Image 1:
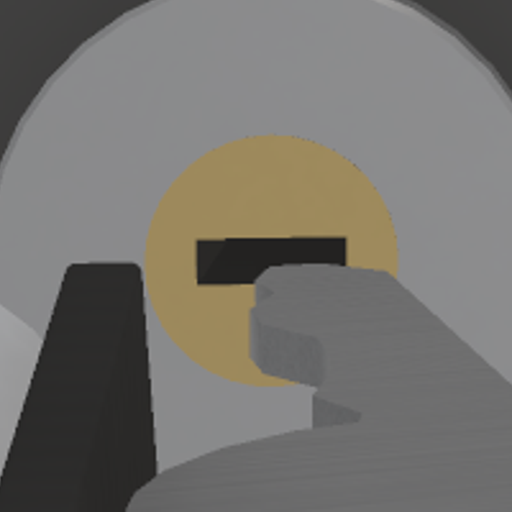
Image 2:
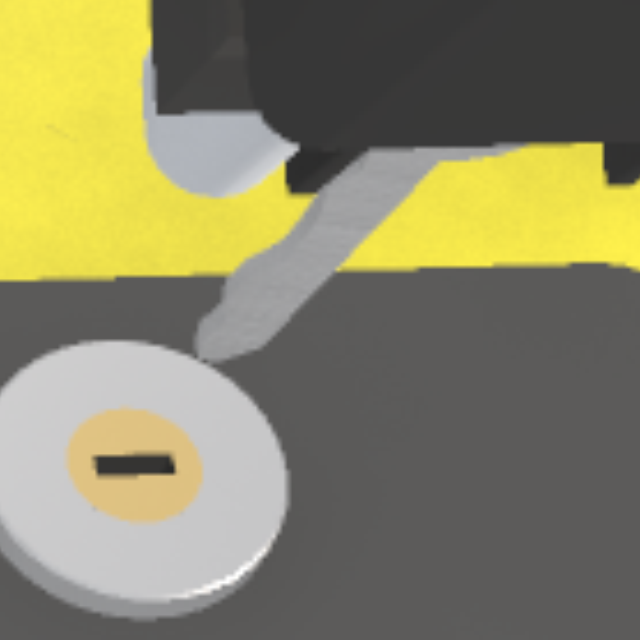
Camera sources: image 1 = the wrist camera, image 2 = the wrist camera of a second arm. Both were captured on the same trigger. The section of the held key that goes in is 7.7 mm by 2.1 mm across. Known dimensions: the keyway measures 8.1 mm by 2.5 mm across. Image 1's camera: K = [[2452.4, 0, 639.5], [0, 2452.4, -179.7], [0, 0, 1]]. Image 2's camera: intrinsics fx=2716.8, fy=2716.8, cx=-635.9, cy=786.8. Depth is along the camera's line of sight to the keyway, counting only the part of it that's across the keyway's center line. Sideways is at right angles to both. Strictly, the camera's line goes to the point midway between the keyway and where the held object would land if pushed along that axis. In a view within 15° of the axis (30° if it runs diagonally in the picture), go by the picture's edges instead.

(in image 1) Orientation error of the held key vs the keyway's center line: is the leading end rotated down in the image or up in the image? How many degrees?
0°

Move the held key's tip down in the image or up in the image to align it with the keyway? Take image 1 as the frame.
Down

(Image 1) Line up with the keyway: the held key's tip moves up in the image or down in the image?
Down

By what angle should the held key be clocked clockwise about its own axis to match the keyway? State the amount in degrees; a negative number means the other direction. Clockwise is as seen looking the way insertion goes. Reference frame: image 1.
0

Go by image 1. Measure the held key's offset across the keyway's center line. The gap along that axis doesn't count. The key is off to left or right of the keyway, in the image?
Right

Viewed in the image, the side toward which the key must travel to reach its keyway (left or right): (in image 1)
Left

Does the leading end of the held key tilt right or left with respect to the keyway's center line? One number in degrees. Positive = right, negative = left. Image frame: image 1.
-15

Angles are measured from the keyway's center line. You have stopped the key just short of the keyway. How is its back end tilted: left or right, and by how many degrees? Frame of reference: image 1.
Right, 15°
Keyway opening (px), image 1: (271, 260)
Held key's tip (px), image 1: (294, 286)
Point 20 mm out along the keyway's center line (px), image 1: (227, 340)
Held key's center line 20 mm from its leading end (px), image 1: (378, 382)
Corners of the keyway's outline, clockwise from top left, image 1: (196, 239), (346, 236), (347, 282), (196, 285)
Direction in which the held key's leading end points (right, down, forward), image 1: [-0.30, -0.01, 0.95]
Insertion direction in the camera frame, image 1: [-0.05, 0.00, 1.00]
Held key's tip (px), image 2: (206, 351)
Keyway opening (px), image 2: (134, 465)
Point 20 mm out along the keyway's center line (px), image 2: (190, 349)
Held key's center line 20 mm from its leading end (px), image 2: (325, 224)
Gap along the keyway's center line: 16.9 mm
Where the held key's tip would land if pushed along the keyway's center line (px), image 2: (158, 449)
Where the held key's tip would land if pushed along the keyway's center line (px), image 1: (323, 226)

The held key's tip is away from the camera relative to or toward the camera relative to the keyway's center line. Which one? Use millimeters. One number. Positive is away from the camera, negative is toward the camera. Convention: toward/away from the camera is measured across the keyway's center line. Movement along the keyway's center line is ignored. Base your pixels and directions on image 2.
3.0
